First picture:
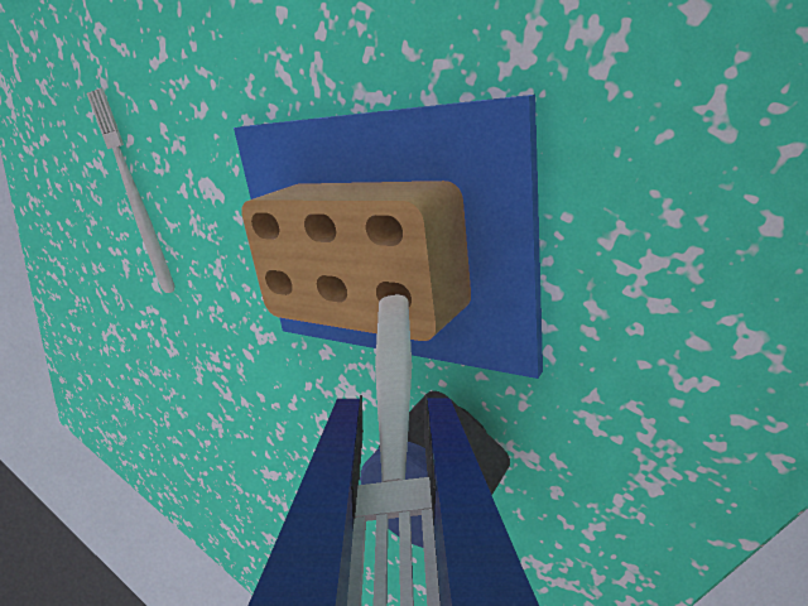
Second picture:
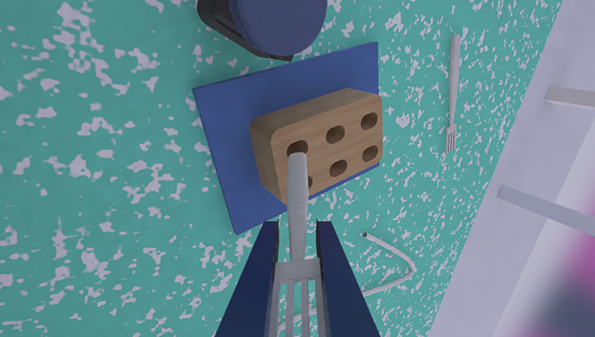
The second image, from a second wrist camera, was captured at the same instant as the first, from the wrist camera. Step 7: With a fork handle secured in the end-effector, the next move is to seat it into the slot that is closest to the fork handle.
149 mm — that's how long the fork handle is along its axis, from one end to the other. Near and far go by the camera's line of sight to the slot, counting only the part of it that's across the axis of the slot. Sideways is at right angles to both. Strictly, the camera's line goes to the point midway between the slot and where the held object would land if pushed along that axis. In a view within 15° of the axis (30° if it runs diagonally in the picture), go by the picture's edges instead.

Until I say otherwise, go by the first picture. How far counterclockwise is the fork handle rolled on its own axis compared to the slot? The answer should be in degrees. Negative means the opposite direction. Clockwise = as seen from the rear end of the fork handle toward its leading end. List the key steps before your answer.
Across its leading end, its midline runs from (385, 301) to (402, 298)
Matched to the slot, that would run from (385, 301) to (402, 298)
So it's rolled about 0°
Answer: 0
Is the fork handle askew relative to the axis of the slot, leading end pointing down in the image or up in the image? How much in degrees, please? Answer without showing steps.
Up, 20°
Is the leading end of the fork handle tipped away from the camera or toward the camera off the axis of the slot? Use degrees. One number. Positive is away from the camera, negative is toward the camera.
26
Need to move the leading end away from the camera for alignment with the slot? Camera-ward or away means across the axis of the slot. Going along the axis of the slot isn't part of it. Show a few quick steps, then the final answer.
The first picture: leading end at (393, 299), slot at (393, 296)
The second picture: leading end at (297, 155), slot at (297, 149)
Let g be the gap along the axis, d the offset away from the first picture's camera, and s the offset downward in the first picture
s ≈ 1.4 mm
In the first picture it looks 0.9 mm out along the axis: 0.66 g + 0.75 d = 0.9
In the second picture it looks 3.5 mm across the axis (down is positive): -0.98 d - 0.2 s = 3.5
Solving: g = 5.7 mm, d = -3.9 mm
Answer: Yes
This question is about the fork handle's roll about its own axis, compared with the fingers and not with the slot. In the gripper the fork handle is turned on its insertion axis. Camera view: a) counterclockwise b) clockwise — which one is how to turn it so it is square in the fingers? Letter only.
b
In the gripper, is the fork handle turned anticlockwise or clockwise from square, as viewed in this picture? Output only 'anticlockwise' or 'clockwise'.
anticlockwise
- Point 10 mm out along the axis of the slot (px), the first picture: (381, 304)
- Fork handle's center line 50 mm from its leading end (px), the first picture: (393, 359)
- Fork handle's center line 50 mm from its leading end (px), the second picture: (297, 189)
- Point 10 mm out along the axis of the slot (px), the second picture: (304, 153)
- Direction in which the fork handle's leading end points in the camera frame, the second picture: [0.00, -0.44, 0.90]
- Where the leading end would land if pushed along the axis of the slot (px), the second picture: (293, 152)
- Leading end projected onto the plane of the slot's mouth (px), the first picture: (400, 294)
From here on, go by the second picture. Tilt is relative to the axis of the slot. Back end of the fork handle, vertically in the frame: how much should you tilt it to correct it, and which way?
20°, up
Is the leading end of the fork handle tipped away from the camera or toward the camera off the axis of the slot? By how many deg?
Away, 26°
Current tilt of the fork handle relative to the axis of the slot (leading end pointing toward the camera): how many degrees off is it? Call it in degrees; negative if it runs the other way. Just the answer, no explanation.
-26
